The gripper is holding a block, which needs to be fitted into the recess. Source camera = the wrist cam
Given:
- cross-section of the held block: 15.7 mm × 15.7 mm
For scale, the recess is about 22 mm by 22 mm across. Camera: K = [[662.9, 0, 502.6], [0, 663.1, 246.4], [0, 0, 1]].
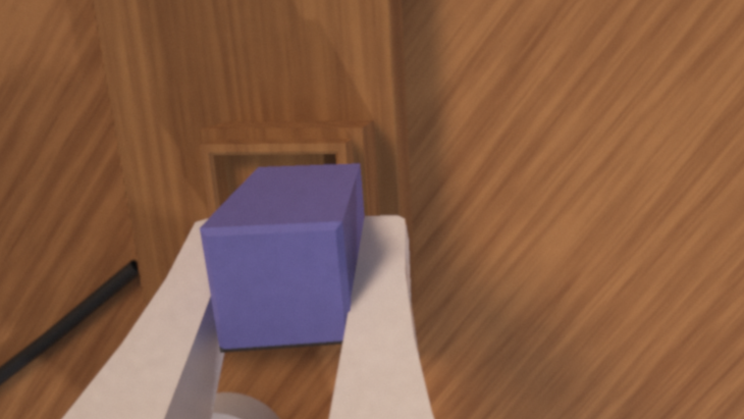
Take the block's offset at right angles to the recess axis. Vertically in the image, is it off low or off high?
High

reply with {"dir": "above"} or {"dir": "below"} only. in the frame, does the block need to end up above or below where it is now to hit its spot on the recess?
{"dir": "below"}

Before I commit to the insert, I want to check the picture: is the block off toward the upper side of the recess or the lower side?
It's off toward the upper side in the picture.

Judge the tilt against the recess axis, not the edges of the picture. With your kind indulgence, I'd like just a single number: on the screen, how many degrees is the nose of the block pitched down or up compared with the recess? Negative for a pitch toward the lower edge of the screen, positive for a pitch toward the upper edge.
+2°

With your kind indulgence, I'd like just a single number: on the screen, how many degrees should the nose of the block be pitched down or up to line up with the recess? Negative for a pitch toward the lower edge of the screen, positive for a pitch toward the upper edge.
-2°

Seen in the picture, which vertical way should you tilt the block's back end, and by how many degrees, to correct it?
Up, 2°

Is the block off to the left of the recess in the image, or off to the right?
It's off to the right.

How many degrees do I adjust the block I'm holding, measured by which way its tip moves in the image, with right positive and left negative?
7°
